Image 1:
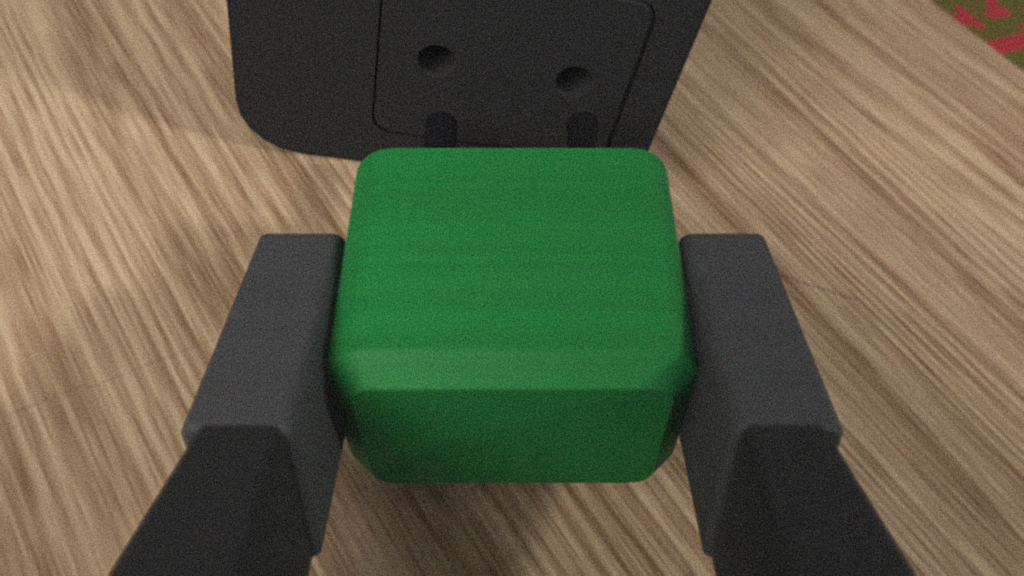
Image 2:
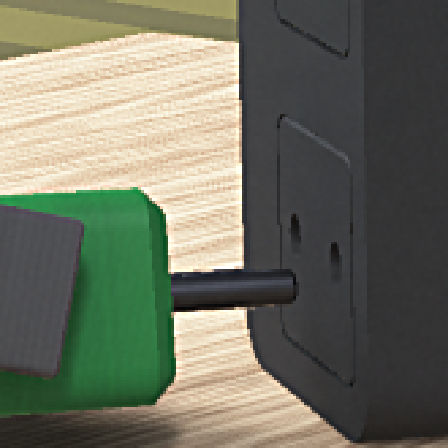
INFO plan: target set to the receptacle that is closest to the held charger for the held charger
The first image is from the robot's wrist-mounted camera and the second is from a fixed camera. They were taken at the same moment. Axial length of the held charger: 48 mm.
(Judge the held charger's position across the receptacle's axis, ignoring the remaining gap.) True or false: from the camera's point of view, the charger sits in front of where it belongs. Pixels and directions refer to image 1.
False
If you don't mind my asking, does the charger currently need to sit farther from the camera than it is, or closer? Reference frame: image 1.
closer
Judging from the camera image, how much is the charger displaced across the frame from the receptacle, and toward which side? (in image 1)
0.8 mm toward the right
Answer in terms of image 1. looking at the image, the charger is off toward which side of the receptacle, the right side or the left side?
the right side
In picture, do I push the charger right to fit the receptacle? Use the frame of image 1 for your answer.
No
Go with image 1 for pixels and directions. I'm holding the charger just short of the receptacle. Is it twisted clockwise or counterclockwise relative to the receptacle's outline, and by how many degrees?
Counterclockwise, 10.5 degrees.
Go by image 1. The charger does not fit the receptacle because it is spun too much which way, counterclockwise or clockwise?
counterclockwise
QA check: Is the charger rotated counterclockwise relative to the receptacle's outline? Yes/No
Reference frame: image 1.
Yes
